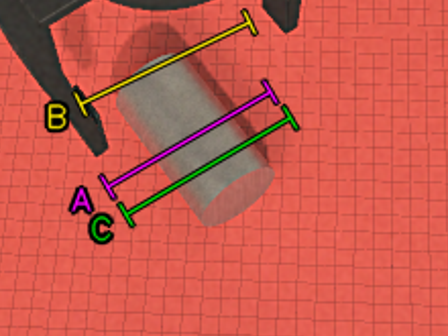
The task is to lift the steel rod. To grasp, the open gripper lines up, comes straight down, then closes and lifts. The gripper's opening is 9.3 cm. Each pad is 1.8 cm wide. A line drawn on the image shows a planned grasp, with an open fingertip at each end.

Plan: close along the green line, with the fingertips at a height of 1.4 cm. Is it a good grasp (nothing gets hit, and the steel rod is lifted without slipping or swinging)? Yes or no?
Yes
